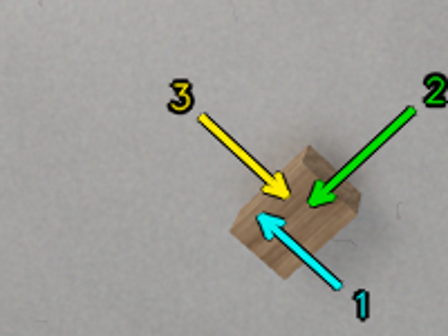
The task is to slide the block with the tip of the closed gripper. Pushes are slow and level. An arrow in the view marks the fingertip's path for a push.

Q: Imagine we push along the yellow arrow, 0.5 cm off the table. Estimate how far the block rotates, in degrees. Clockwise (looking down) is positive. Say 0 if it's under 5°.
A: 0
